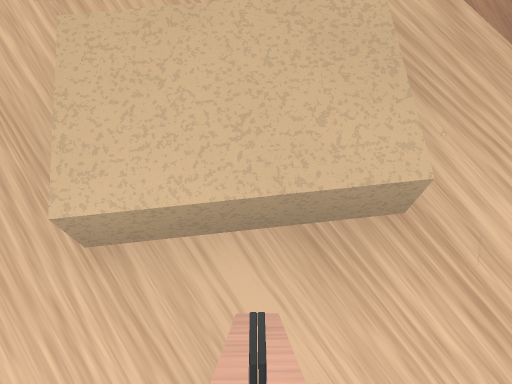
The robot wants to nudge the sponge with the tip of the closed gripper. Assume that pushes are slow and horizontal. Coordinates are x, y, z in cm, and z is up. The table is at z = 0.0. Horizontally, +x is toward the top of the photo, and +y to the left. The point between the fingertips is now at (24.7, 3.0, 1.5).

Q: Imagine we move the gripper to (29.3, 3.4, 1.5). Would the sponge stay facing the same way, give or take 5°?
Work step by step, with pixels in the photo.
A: The push goes from (257, 323) to (242, 159).
In the photo, it goes mostly up.
The center of mass is at (234, 116).
The push's line passes through the center of mass.
Pushing up, through the center of mass, slides it with almost no turn.
Answer: Yes

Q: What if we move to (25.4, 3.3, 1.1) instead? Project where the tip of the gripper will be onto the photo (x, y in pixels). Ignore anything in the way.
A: (244, 294)
